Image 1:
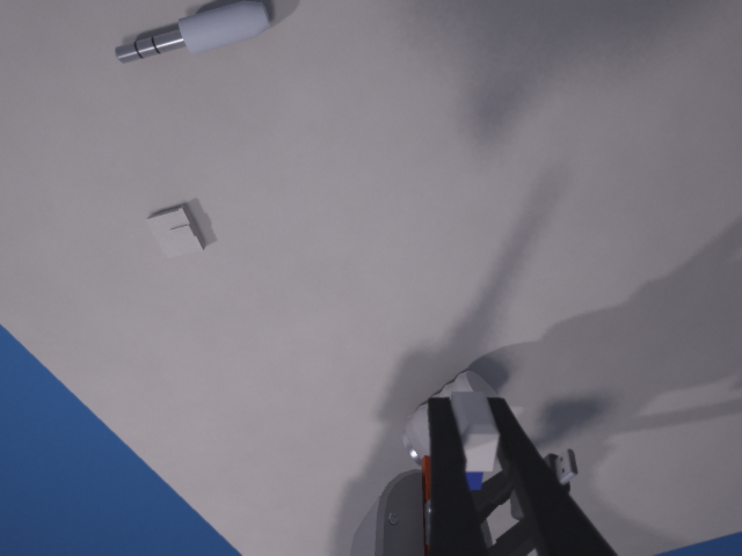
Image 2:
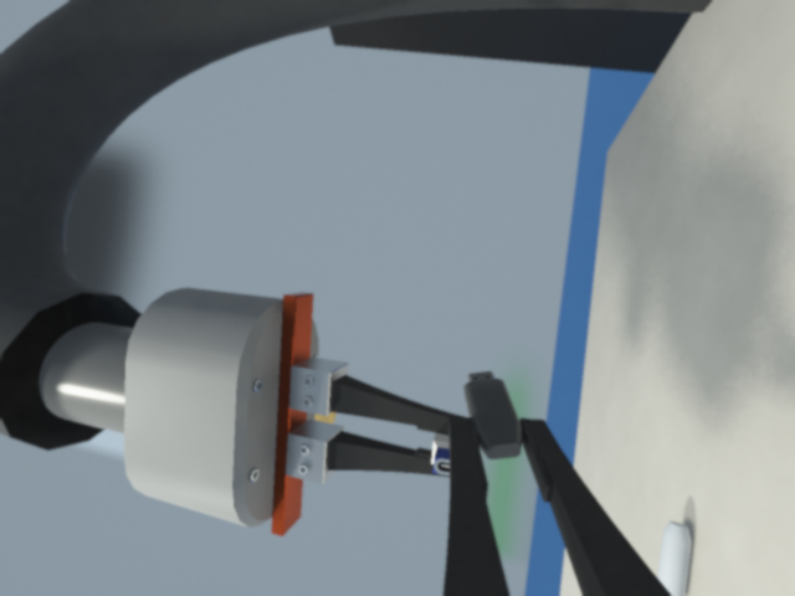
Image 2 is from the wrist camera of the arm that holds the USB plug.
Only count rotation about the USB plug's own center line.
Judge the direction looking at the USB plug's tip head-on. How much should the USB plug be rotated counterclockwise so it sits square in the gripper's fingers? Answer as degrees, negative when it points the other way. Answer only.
9
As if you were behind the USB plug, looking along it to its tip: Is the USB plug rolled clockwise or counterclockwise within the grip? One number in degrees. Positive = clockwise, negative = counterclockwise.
-9
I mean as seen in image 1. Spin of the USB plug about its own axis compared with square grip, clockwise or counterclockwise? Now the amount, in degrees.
clockwise, 9°
